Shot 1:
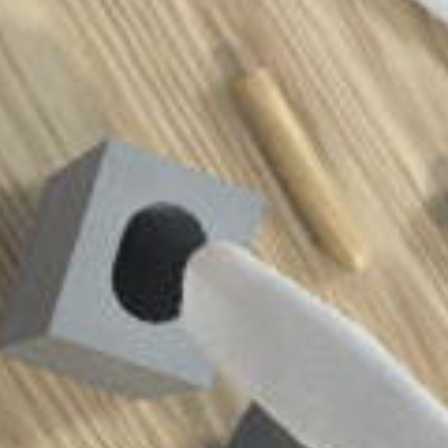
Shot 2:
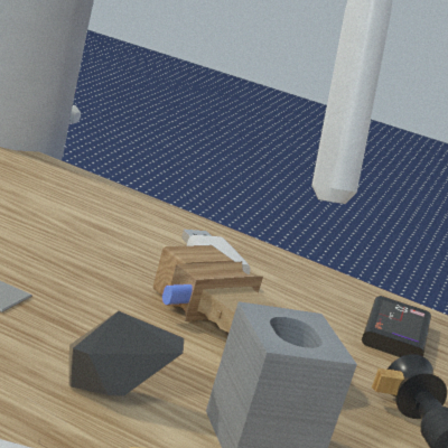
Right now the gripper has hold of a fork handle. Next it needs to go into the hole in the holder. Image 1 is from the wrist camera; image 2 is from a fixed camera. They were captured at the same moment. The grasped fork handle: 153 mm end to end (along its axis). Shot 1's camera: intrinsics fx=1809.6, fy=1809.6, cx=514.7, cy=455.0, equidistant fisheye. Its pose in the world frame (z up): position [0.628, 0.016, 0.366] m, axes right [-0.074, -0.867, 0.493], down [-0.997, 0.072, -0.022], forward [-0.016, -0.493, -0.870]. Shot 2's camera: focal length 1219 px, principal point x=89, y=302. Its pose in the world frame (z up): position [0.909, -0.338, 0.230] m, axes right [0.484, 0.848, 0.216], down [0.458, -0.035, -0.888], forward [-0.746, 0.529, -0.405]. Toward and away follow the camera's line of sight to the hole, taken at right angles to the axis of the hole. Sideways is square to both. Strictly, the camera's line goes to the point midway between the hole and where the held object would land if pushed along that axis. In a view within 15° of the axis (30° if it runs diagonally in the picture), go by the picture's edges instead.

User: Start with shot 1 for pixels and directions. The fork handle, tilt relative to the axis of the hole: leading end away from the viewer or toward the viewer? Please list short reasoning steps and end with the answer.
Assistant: Leading end at x=210, y=290
50 mm back along its center line: x=310, y=369
If it were straight, that would be at x=354, y=246
The difference has a component of 73.3 px toward the viewer
At about 7.69 px/mm, that's 73.3 / 7.69 = 9.5 mm
Its back end leans asin(9.5 / 50) = 11° that way, so its leading end points away from the viewer
Final answer: away
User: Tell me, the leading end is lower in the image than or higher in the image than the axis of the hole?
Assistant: lower
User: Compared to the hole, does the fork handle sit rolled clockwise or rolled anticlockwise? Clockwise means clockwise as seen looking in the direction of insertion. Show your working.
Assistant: Across its leading end, its midline runs from x=208, y=321 to x=213, y=258
Matched to the hole, that would run from x=199, y=320 to x=223, y=260
So it's rolled about 18° anticlockwise
Final answer: anticlockwise
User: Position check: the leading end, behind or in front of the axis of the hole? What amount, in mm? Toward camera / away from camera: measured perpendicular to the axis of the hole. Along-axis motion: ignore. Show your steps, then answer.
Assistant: Shot 1: leading end at x=210, y=290, hole at x=160, y=262
Shot 2: leading end at x=331, y=201, hole at x=295, y=332
Let g be the gap along the axis, d the offset away from shot 1's camera, and s the offset downward in shot 1
s ≈ 6.6 mm
In shot 1 it looks 5.5 mm out along the axis: 0.34 g + 0.94 d - 0.03 s = 5.5
In shot 2 it looks 41.7 mm out along the axis: 0.92 g - 0.34 d + 0.18 s = 41.7
Solving: g = 40.8 mm, d = -8.7 mm
Final answer: 8.7 mm in front
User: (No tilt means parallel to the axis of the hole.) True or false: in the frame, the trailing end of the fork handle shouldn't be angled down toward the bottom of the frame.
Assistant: True
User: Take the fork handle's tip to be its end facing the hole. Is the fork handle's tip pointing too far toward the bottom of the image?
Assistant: No
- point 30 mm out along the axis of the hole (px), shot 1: x=222, y=238
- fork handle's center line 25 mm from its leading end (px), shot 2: x=347, y=120
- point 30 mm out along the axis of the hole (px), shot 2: x=323, y=245
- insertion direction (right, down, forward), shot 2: [-0.22, 0.89, 0.41]
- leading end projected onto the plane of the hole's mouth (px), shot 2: x=294, y=318
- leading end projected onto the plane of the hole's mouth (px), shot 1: x=127, y=316
